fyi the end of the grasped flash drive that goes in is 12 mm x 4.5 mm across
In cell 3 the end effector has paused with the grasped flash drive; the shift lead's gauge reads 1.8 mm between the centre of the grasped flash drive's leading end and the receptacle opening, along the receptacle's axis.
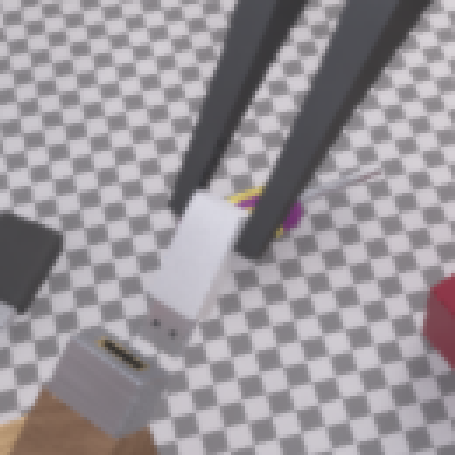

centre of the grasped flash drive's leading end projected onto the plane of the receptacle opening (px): x=157, y=352
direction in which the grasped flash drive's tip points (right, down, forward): [-0.42, 0.89, 0.19]
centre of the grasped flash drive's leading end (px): x=160, y=346
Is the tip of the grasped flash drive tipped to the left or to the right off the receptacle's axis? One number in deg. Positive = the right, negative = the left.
2
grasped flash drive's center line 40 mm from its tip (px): x=223, y=208
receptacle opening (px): x=122, y=354
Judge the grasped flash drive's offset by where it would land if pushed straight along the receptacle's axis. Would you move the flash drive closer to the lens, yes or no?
Yes
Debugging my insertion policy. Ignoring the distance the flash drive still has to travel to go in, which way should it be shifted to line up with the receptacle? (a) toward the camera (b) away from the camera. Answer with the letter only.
a
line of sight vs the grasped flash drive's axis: 70°
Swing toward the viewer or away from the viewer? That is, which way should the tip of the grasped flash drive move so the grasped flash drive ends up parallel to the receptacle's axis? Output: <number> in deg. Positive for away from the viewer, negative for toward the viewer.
1
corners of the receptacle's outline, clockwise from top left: x=97, y=342, x=108, y=339, x=147, y=366, x=136, y=369
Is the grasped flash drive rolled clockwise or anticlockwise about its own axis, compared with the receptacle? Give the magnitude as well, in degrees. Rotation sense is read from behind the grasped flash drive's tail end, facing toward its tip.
Can't tell exactly from this view: somewhere between 15° clockwise and 21° anticlockwise. A closer look or another angle would help.
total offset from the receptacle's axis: 13.5 mm
